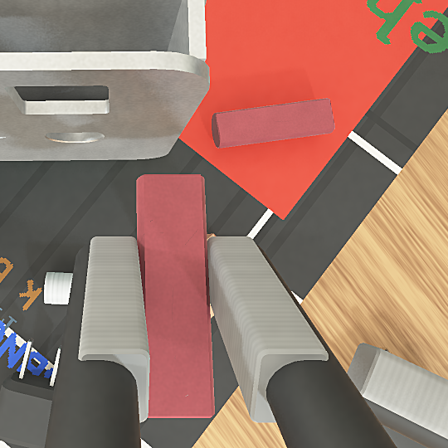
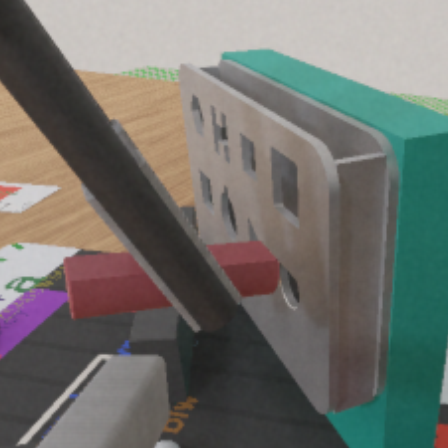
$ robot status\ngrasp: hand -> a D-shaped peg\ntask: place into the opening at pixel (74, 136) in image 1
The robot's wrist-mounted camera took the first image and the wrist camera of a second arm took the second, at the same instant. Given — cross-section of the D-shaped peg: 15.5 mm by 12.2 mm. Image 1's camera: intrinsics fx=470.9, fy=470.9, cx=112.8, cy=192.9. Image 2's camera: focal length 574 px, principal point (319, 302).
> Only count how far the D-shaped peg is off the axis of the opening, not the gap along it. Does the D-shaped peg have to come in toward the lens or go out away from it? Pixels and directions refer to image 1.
out
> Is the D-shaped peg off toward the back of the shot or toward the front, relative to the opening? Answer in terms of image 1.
Toward the front
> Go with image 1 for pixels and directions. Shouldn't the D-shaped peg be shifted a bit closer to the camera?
No
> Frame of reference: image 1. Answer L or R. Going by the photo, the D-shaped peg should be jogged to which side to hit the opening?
L
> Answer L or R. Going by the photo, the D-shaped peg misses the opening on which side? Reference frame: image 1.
R
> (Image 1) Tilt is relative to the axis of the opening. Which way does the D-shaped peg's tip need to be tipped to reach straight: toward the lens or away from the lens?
Toward the lens, by 7°.
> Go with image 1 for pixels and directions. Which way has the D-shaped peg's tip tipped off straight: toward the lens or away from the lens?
Away from the lens, by 7°.
